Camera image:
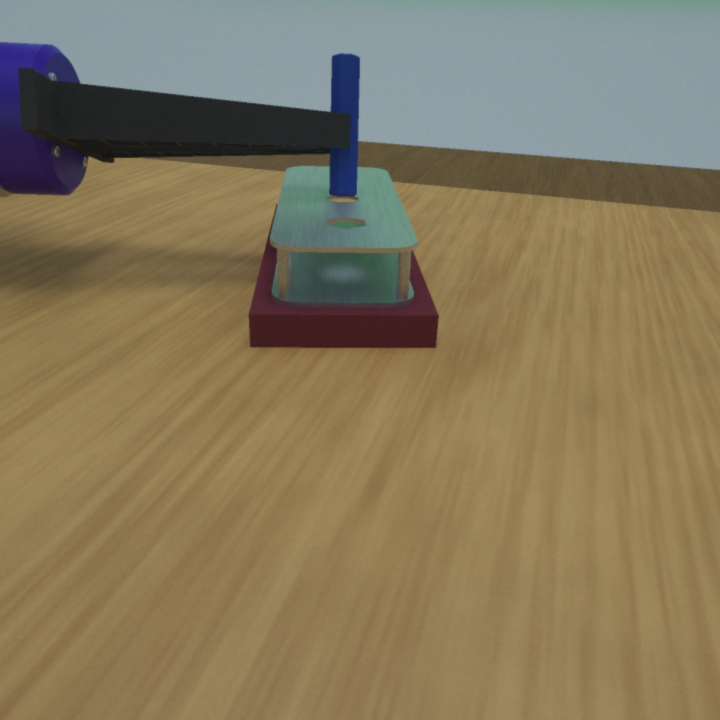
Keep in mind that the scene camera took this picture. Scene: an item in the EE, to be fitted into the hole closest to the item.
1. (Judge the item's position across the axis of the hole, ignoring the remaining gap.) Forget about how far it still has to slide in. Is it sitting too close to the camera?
Yes
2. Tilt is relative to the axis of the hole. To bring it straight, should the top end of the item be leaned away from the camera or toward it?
Lean it 18 degrees toward the camera.
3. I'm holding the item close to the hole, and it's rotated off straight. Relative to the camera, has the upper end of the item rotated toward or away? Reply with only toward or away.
away
